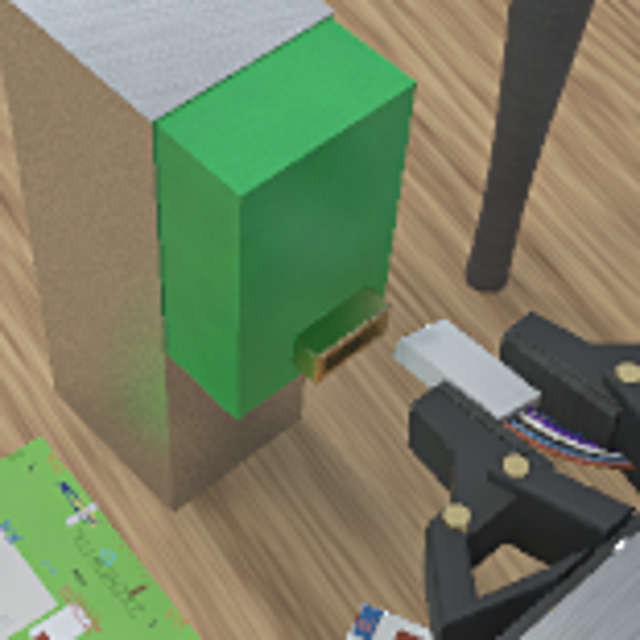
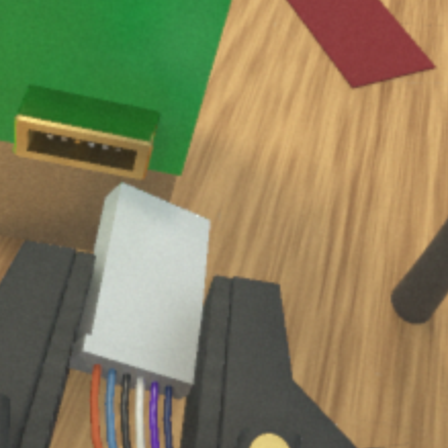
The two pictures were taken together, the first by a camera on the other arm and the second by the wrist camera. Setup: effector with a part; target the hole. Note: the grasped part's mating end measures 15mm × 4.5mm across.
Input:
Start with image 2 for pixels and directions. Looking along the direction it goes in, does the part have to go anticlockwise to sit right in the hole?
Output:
Yes

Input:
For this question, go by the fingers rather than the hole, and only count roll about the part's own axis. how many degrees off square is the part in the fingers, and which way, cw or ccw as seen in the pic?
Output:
23° cw

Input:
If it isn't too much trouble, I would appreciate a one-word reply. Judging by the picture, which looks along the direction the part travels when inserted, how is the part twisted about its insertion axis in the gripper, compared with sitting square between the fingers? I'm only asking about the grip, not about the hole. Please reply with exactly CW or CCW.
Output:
CW

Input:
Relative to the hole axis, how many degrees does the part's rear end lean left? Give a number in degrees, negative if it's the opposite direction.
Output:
-2

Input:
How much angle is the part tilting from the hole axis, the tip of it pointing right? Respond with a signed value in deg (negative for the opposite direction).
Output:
-2

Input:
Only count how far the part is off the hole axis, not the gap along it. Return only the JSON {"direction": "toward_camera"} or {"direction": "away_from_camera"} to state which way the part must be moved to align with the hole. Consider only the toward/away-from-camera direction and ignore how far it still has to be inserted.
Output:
{"direction": "toward_camera"}

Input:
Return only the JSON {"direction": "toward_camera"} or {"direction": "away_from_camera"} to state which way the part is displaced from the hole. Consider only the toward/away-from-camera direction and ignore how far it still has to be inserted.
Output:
{"direction": "away_from_camera"}
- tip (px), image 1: (418, 336)
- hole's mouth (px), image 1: (353, 345)
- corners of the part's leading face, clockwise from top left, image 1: (399, 338), (444, 318), (435, 335), (391, 356)
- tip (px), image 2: (159, 207)
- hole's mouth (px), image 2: (82, 150)
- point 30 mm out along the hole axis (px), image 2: (20, 347)
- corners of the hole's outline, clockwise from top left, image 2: (28, 128), (137, 150), (133, 171), (26, 150)
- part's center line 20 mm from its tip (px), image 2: (139, 337)
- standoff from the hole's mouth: 5.3 mm
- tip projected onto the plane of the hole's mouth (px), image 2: (164, 179)
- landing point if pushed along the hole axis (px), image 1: (398, 320)

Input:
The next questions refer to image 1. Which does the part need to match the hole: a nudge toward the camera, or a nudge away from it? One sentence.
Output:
It needs a nudge toward the camera.

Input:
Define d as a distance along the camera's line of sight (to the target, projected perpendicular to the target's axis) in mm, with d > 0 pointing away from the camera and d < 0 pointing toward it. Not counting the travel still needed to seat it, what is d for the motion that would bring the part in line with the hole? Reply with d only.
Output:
-8.9
